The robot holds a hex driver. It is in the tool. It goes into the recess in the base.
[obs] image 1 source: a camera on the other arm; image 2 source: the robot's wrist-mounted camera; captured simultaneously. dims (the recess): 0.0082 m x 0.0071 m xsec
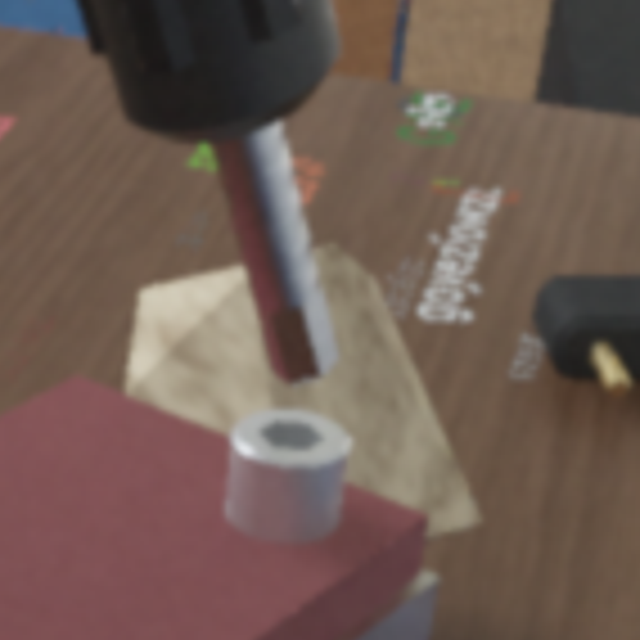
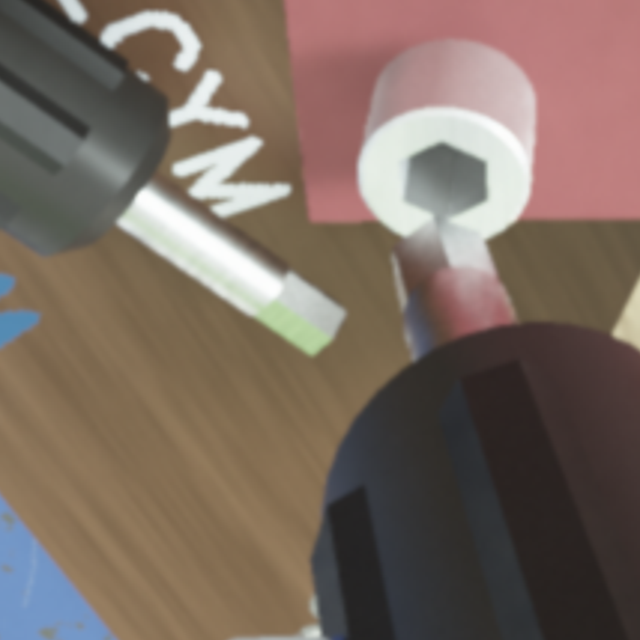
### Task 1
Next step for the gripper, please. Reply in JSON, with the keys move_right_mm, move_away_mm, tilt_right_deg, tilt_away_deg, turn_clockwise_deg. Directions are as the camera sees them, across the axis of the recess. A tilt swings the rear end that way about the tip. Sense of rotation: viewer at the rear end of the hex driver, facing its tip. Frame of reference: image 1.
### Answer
{"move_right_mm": -0.9, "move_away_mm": -1.6, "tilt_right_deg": 19, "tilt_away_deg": 5, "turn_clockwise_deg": 2}
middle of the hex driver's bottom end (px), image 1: x=306, y=369
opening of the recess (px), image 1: x=291, y=435
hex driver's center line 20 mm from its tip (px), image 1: x=265, y=212
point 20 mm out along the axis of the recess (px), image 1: x=309, y=274
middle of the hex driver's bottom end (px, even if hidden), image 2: x=437, y=259
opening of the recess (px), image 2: x=444, y=181
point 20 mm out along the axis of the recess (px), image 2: x=420, y=348
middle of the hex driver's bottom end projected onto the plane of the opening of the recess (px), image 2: x=446, y=199
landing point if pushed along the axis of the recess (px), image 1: x=299, y=429
